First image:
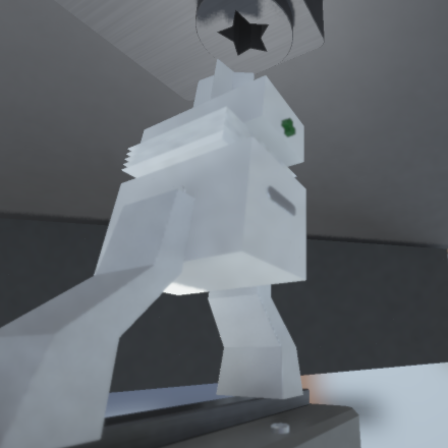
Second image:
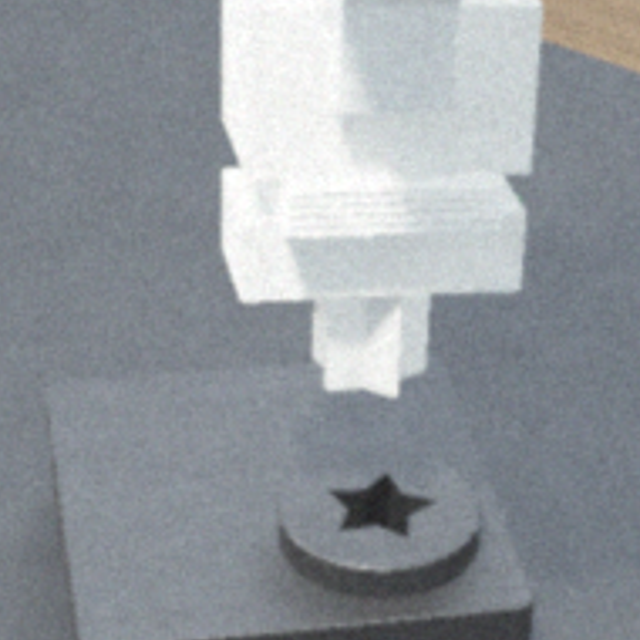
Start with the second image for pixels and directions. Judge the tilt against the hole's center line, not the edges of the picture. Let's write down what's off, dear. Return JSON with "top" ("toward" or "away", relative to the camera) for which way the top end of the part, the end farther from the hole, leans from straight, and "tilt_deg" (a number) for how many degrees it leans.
{"top": "away", "tilt_deg": 7}

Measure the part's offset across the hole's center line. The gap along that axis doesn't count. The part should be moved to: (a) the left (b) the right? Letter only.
b

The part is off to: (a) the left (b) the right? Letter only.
a

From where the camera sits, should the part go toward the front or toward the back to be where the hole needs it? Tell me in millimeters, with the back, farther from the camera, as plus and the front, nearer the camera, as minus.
-5 mm

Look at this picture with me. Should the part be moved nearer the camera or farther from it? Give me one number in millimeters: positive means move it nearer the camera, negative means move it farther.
+5 mm
